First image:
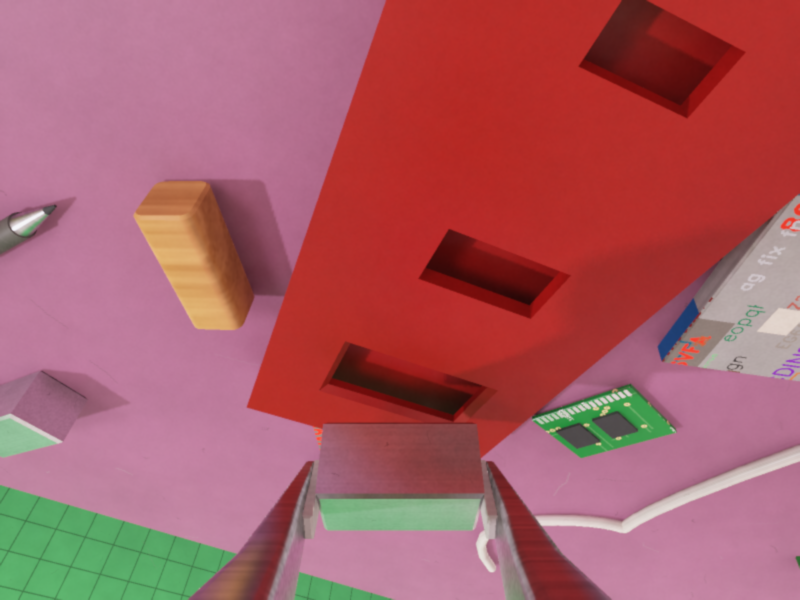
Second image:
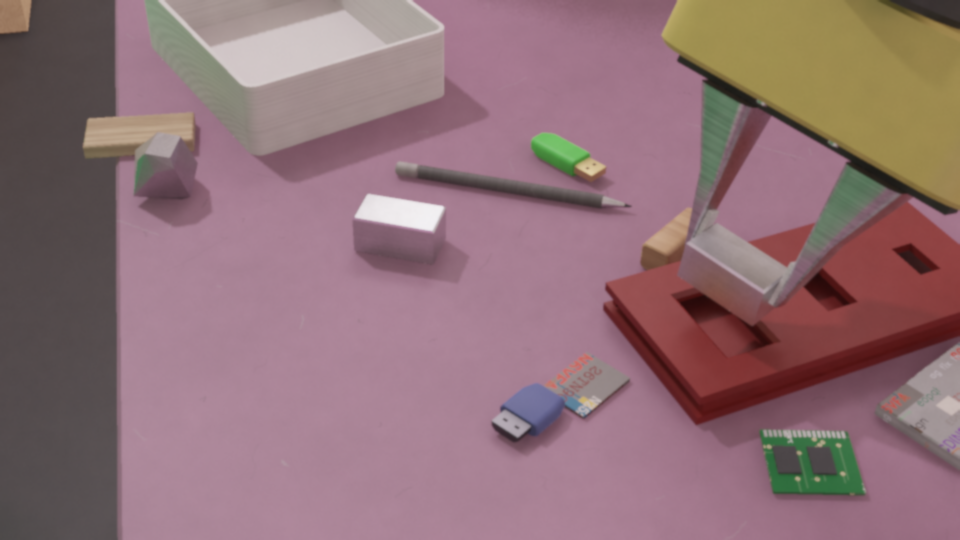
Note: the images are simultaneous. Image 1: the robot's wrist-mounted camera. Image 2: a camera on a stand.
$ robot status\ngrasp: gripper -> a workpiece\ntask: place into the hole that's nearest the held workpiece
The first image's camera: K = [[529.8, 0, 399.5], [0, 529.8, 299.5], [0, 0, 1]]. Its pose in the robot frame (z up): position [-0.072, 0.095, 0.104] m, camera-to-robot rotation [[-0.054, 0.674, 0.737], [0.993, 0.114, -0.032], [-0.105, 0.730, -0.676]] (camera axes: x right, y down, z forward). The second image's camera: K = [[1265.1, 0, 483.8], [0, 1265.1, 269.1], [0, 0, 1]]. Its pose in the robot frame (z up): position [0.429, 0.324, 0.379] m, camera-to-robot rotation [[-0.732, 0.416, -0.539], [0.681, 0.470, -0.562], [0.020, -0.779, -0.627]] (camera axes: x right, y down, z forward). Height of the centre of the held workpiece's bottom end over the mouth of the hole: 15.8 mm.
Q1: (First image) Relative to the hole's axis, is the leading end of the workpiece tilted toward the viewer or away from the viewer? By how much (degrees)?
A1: away, 1 deg
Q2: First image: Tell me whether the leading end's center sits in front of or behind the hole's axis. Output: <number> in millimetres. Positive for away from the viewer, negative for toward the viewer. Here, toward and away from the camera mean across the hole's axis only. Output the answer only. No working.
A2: 1.1
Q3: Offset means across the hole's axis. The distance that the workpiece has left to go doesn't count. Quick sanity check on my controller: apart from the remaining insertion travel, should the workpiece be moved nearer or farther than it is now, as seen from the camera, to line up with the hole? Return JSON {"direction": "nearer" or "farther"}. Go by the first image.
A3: {"direction": "nearer"}
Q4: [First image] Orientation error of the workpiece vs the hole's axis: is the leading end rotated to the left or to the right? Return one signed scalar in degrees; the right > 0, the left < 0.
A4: -6
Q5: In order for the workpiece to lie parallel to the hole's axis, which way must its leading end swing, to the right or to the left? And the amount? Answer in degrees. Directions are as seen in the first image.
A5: right, 6 deg
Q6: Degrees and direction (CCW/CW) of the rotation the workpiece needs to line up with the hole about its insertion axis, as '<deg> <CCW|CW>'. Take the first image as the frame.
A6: 21 CW
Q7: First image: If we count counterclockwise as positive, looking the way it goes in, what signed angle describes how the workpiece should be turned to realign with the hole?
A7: -21°
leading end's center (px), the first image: [400, 441]
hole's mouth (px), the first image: [405, 390]
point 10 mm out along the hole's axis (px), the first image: [402, 420]
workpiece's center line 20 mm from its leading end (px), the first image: [400, 513]
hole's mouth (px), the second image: [724, 317]
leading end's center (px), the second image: [728, 290]
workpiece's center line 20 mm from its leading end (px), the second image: [739, 256]
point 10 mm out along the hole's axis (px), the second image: [727, 300]
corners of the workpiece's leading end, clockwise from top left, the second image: [679, 277], [706, 258], [777, 304], [751, 325]
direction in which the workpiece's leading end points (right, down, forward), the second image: [-0.11, 0.73, 0.67]
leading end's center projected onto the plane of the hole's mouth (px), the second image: [723, 318]
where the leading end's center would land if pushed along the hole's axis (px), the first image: [405, 392]
